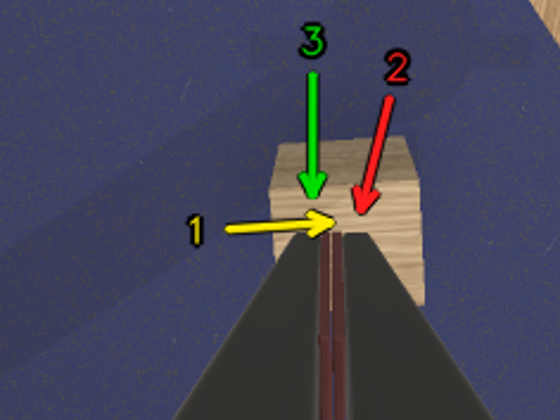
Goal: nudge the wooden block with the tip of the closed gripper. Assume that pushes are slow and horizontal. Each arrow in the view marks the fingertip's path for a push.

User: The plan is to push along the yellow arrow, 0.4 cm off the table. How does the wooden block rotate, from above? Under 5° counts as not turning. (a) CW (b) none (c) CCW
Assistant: c
